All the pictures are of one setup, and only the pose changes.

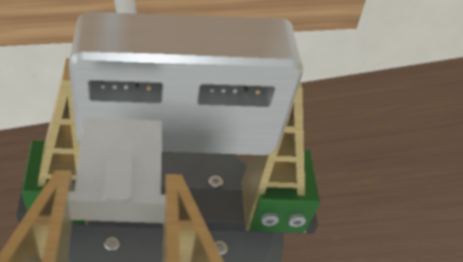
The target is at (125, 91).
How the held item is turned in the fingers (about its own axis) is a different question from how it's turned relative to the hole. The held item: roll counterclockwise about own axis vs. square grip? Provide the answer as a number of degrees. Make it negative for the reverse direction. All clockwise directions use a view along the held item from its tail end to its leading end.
0.0
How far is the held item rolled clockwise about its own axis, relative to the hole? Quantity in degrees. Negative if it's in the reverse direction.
0.0
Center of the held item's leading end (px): (122, 127)
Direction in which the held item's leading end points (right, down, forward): [0.03, -0.80, 0.60]

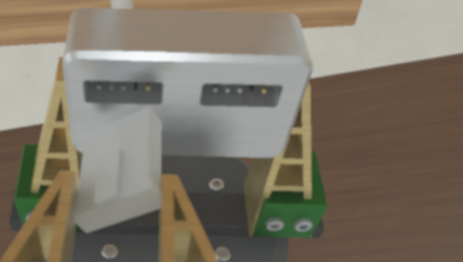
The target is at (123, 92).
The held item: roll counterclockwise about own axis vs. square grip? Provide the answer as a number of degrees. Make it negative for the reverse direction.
31.3
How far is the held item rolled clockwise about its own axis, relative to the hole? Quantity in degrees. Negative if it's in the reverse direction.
-31.3
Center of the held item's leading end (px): (122, 127)
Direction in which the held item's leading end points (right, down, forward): [0.03, -0.80, 0.60]

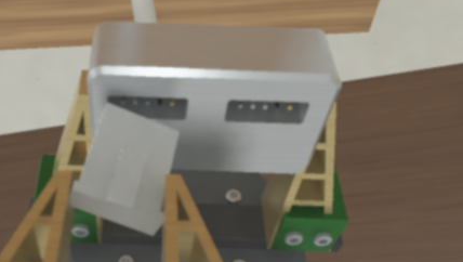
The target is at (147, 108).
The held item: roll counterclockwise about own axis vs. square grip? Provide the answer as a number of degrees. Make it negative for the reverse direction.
-17.4
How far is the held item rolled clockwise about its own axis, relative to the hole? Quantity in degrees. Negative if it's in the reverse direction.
18.0
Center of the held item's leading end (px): (140, 123)
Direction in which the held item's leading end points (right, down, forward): [0.22, -0.84, 0.50]

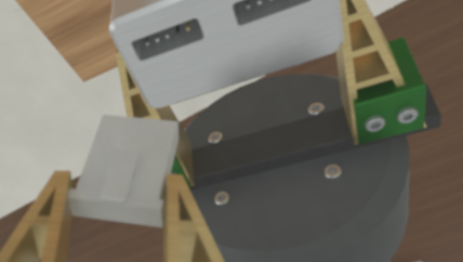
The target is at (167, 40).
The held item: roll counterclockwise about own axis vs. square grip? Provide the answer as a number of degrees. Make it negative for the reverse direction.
5.9
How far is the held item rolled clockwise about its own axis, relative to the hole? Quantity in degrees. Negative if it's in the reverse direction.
19.0
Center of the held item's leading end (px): (140, 126)
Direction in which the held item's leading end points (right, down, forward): [0.22, -0.82, 0.54]

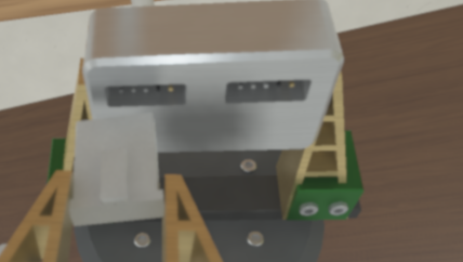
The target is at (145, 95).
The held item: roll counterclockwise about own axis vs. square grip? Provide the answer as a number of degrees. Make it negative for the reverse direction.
8.4
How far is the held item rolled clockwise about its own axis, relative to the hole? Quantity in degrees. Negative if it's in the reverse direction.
-3.5
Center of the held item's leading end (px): (116, 124)
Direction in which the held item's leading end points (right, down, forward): [-0.03, -0.83, 0.55]

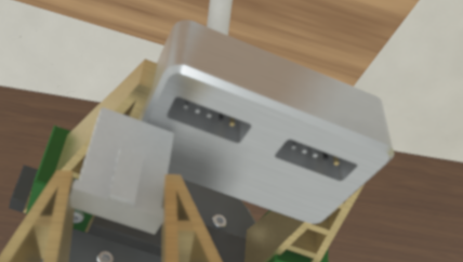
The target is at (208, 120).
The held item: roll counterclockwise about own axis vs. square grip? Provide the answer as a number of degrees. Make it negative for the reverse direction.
-17.4
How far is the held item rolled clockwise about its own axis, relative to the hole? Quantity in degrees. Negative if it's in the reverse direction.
-0.1
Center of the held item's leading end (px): (134, 127)
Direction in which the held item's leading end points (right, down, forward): [0.16, -0.80, 0.57]

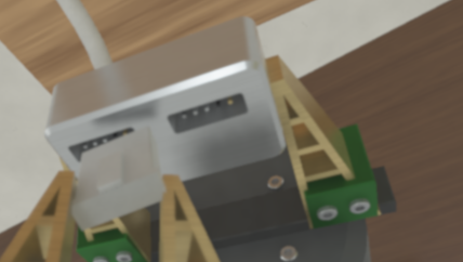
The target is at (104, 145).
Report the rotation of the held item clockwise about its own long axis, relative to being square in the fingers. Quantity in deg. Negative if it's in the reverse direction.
-25.2
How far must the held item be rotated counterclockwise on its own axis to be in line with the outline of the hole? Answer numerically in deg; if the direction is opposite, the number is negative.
0.1
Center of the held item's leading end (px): (119, 149)
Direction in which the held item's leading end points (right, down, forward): [-0.02, -0.56, 0.83]
